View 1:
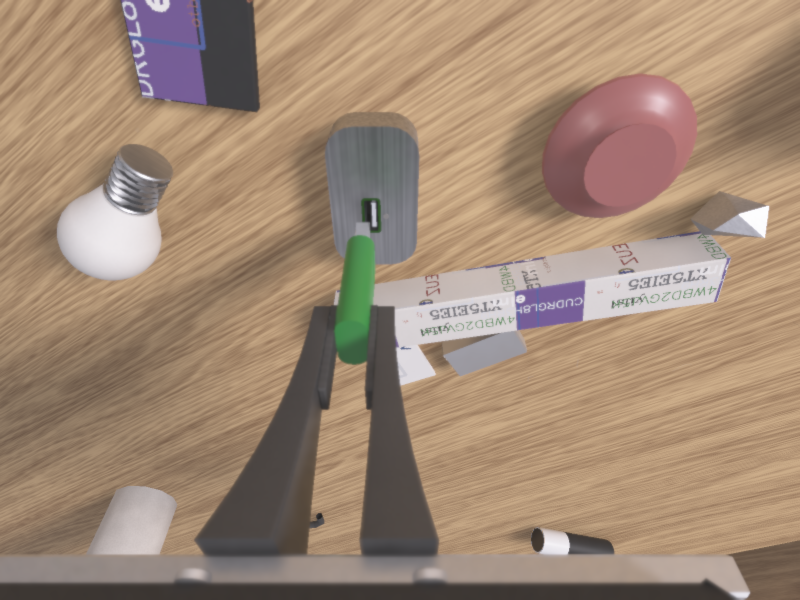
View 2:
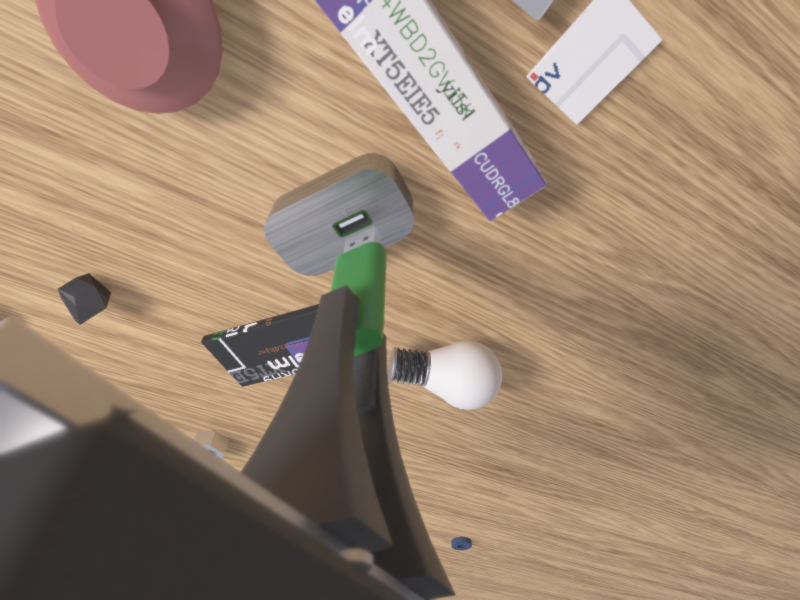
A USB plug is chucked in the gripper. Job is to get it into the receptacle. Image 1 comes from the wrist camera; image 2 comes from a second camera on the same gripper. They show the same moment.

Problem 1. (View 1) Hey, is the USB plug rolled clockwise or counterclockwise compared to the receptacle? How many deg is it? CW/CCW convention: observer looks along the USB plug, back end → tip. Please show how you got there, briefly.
Across its tip, its midline runs from (357, 236) to (370, 236)
Matched to the receptacle, that would run from (357, 236) to (370, 236)
So it's rolled about 0°
So: 0 deg
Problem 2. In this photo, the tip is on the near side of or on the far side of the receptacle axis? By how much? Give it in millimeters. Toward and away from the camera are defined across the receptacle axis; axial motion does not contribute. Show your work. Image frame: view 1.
View 1: tip at (363, 236), receptacle at (371, 216)
View 2: tip at (363, 237), receptacle at (352, 224)
Let g be the gap along the axis, d the offset away from view 1's camera, and s the offset to the right in view 1
s ≈ -2.0 mm
In view 1 it looks 7.4 mm out along the axis: 0.51 g + 0.86 d + 0.01 s = 7.4
In view 2 it looks 3.9 mm out along the axis: 0.53 g - 0.43 d - 0.73 s = 3.9
Solving: g = 7.8 mm, d = 4.0 mm
So: 4.0 mm to the far side
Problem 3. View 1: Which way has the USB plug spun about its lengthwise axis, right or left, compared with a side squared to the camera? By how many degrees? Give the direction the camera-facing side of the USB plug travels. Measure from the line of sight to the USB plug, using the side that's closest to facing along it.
8 deg left
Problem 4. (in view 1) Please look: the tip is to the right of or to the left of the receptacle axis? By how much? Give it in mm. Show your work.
Tip at (363, 236), receptacle at (371, 216)
Gap along the axis ≈ 7.7 mm
Pushed straight in, it lands at (364, 224)
Its miss has a component of 5.6 px left
Scale that way ≈ 2.79 px/mm
Offset = 5.6 / 2.79 = 2.0 mm
So: 2.0 mm left
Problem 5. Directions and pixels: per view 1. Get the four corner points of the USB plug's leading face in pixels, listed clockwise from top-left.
(356, 221), (369, 221), (370, 250), (358, 250)
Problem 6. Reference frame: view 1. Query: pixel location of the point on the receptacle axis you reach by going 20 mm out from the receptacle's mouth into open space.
(368, 248)
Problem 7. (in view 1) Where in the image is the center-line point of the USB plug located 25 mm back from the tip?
(358, 281)
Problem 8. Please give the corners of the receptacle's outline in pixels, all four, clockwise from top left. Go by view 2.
(334, 225), (363, 211), (370, 222), (341, 235)
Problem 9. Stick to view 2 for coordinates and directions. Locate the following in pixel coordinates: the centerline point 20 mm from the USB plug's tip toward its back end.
(359, 272)
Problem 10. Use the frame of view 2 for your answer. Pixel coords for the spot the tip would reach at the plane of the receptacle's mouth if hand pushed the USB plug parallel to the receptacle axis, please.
(364, 225)
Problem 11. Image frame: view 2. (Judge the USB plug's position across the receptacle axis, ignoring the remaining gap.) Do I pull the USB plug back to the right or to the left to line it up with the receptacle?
left
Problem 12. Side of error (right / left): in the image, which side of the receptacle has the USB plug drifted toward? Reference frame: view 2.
Right
